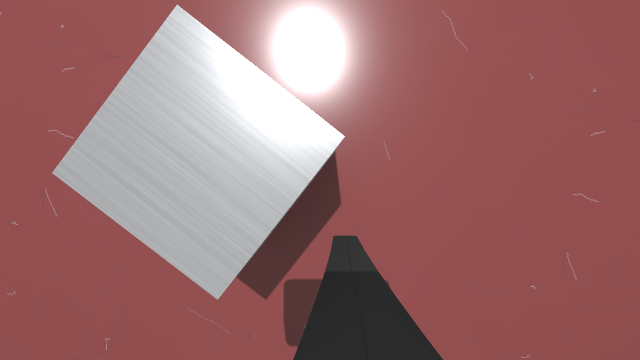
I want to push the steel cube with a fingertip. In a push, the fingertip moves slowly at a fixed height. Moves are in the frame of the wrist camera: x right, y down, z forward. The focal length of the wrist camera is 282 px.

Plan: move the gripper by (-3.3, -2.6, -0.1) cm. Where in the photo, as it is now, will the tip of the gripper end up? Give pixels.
(280, 188)

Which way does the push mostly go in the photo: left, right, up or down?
left

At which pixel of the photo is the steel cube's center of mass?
(231, 158)

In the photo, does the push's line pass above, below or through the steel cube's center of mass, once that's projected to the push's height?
Through it

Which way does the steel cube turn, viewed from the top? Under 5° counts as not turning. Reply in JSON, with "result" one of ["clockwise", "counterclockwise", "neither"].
{"result": "neither"}
